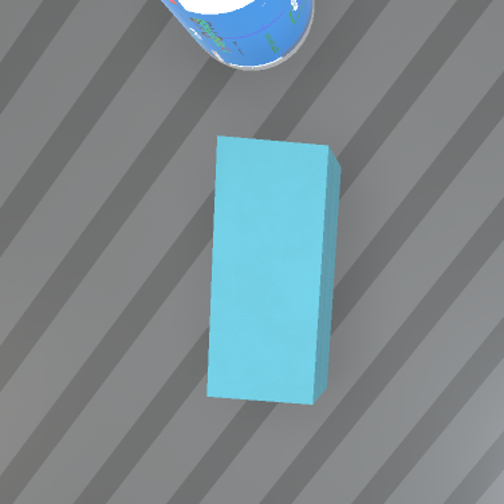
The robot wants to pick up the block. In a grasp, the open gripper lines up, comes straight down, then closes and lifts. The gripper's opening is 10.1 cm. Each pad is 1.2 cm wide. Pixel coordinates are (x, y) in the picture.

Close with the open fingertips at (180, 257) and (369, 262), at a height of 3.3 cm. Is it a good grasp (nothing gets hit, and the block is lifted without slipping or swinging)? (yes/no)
yes
